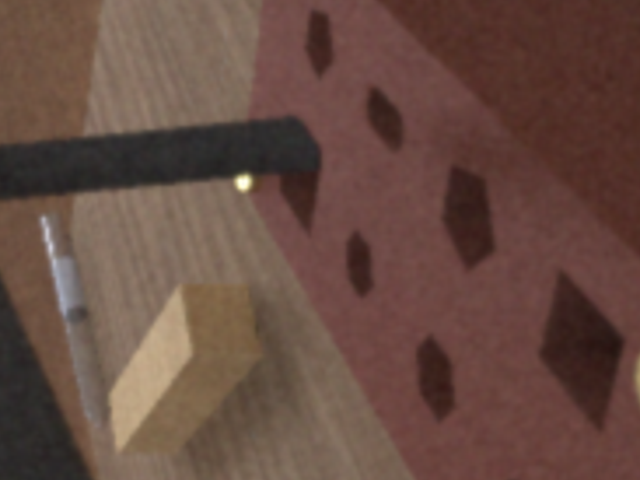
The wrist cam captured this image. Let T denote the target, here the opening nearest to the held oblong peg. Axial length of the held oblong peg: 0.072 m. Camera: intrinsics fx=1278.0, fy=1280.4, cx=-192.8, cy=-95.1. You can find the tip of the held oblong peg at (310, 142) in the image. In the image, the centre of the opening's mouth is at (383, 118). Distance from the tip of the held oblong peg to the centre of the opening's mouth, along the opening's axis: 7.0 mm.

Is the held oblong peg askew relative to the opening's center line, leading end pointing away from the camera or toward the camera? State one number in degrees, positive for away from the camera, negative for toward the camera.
-3
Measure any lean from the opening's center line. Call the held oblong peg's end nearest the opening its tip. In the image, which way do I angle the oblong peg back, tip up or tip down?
Tip down
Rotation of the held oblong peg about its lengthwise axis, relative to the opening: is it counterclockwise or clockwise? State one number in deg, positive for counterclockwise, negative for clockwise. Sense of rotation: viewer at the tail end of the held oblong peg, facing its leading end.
-2
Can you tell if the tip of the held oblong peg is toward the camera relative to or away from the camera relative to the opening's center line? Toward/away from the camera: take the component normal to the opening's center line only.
Away
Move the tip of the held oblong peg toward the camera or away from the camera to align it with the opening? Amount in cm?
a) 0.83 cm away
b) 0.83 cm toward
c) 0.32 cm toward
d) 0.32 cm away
c
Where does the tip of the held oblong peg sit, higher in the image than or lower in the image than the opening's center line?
Lower
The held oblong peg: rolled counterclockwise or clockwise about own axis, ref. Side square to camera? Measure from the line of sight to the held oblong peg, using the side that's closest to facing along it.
Clockwise
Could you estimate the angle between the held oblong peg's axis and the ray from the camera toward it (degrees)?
72°
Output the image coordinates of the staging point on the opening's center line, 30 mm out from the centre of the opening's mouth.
(110, 119)
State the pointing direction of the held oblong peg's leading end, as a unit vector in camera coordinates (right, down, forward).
[0.99, -0.11, -0.04]
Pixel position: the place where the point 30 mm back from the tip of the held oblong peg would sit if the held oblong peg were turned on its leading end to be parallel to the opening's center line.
(42, 142)
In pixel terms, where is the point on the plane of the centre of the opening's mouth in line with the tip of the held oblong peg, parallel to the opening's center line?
(373, 142)
